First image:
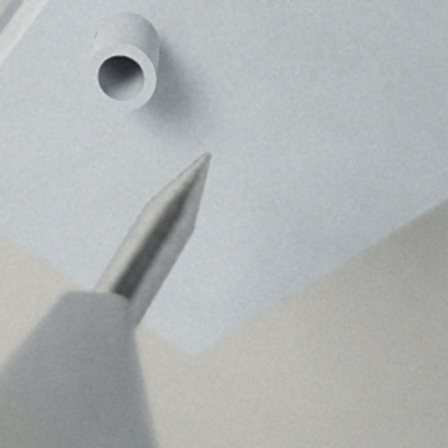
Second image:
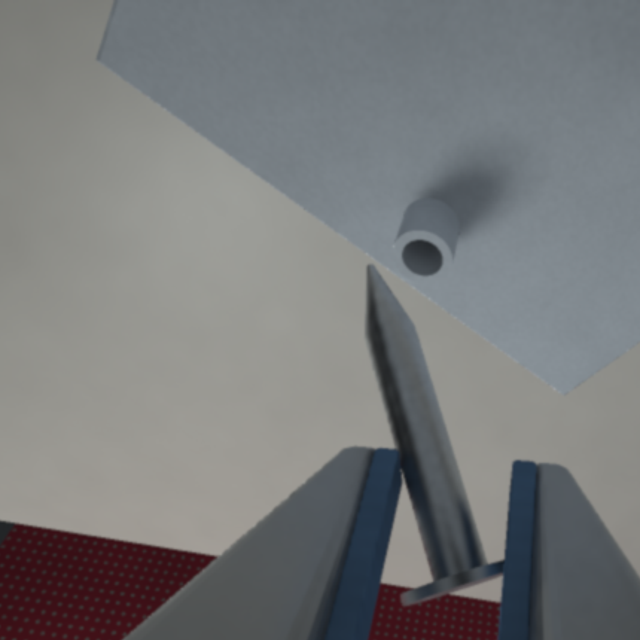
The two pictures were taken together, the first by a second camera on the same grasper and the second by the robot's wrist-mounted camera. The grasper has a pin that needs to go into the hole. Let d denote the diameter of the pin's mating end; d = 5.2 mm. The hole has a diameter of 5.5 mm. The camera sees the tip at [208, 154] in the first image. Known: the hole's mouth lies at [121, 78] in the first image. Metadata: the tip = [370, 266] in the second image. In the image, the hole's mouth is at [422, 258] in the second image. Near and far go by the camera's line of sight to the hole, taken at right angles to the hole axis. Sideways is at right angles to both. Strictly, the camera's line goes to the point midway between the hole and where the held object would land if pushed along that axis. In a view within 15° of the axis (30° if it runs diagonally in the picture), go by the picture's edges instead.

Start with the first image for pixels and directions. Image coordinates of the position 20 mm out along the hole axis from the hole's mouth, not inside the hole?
[101, 181]
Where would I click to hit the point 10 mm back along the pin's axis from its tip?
[157, 238]
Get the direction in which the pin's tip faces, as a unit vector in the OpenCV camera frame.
[0.49, -0.84, 0.25]
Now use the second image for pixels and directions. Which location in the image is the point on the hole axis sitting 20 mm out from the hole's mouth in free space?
[394, 358]
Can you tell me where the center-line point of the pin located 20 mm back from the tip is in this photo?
[423, 447]
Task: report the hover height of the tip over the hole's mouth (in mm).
17.3
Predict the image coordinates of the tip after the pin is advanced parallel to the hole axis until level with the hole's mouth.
[400, 184]
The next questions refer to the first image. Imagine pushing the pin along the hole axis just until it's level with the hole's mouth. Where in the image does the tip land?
[208, 68]
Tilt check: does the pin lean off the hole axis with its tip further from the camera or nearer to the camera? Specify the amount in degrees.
25 degrees nearer
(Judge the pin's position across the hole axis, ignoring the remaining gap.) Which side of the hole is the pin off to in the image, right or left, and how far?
Right, 9.9 mm
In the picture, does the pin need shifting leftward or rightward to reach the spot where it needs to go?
It needs shifting leftward.
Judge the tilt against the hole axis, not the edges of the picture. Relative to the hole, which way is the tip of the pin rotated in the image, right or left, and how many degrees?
Right, 24 degrees
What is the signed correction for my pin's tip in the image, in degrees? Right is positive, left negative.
-24°
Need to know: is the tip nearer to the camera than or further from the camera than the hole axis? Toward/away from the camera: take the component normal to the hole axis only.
Nearer
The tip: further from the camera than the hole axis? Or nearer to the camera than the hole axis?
Nearer
